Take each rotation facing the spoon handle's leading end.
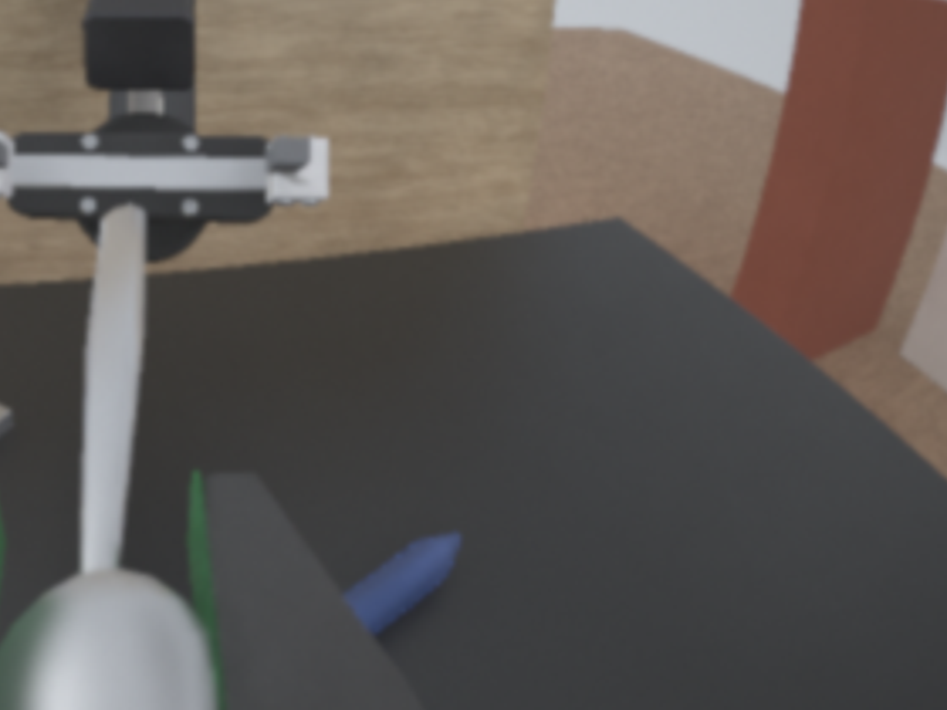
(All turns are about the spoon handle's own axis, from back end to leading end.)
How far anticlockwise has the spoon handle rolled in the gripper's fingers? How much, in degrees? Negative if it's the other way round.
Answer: -18
